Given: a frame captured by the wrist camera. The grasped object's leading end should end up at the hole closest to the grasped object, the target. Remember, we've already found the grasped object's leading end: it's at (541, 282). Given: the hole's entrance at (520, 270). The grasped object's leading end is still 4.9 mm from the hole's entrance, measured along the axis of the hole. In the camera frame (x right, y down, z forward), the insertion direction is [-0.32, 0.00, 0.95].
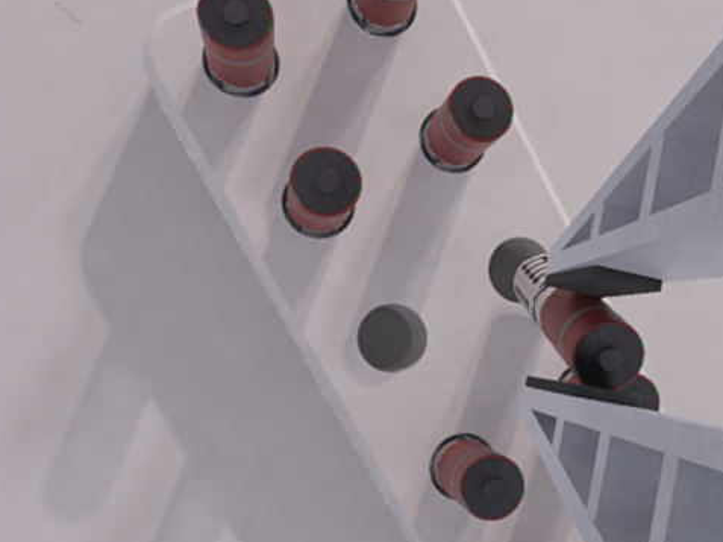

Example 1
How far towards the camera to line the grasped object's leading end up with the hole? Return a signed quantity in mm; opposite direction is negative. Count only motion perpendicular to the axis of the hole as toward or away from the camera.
2.0
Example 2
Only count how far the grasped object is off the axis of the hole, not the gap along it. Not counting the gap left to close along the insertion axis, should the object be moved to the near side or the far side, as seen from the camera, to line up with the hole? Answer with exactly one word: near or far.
near
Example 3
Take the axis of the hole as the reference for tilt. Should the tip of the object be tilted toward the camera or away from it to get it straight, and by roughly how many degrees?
Toward the camera, 7°
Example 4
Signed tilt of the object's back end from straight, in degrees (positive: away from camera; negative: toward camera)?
-7°
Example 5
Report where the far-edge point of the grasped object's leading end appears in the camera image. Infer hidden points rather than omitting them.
(568, 277)
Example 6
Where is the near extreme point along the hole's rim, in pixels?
(489, 277)
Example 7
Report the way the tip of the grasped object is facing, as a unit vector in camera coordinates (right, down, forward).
[-0.25, -0.29, 0.93]
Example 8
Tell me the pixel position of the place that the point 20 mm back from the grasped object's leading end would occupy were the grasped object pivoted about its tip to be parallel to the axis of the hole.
(576, 275)
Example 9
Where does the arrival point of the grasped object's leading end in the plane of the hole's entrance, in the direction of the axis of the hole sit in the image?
(534, 283)
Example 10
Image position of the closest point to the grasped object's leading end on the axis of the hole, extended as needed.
(527, 268)
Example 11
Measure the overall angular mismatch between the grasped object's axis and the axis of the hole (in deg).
17
